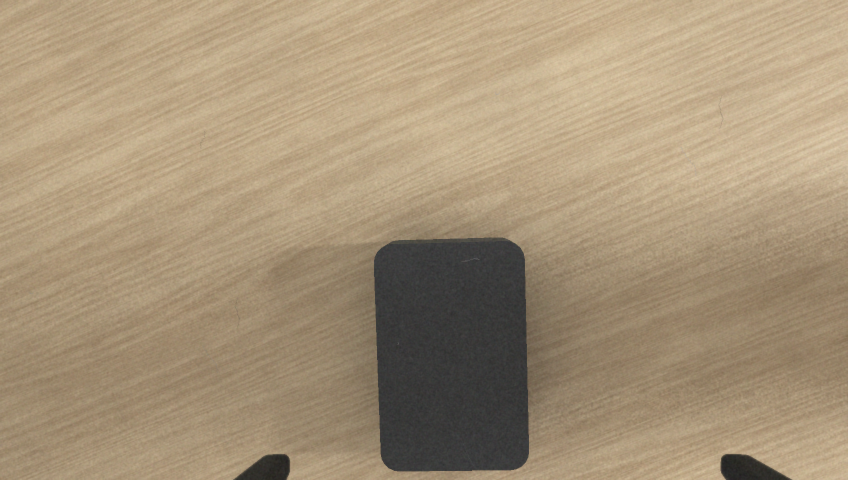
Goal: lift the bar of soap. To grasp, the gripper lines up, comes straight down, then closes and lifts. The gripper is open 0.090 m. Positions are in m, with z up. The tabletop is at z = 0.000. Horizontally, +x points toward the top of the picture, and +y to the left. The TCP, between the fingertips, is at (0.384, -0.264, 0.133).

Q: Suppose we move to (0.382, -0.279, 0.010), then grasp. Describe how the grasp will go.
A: A finger hits the bar of soap on the way in.

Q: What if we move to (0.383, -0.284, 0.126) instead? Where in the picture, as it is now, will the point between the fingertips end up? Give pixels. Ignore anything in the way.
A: (592, 462)

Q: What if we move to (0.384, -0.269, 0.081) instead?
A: (504, 390)
